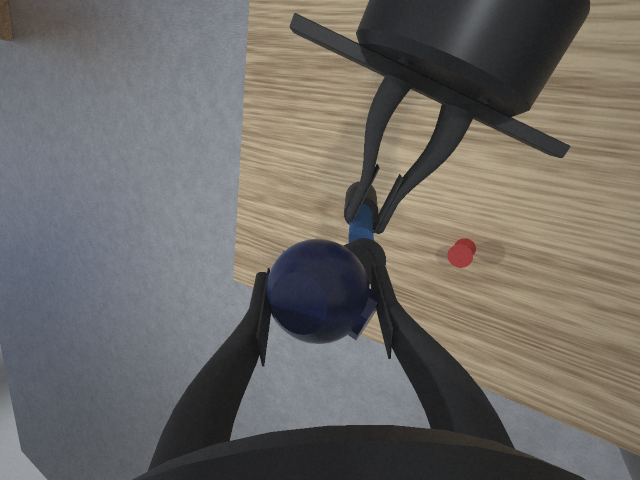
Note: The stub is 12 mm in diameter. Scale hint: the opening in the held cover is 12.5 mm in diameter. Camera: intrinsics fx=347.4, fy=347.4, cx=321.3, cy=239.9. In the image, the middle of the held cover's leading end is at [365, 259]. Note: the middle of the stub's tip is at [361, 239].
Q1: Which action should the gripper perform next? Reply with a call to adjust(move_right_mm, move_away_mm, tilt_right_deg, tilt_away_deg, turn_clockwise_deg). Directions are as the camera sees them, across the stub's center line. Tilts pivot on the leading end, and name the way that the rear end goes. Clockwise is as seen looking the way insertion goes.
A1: adjust(-1.7, -1.7, 17, 16, 0)

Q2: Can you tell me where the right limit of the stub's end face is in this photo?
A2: [373, 239]

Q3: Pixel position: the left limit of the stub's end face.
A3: [348, 239]

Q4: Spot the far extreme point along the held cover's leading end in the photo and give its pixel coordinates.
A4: [363, 279]

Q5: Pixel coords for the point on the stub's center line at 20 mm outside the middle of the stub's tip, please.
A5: [361, 259]

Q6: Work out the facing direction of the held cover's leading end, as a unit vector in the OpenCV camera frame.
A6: [0.41, -0.15, 0.90]

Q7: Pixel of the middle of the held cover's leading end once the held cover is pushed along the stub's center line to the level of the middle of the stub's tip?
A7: [364, 242]

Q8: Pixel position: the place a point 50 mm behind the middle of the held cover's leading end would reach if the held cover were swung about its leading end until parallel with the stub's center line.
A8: [366, 337]

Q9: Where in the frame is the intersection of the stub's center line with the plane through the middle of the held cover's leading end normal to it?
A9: [361, 255]
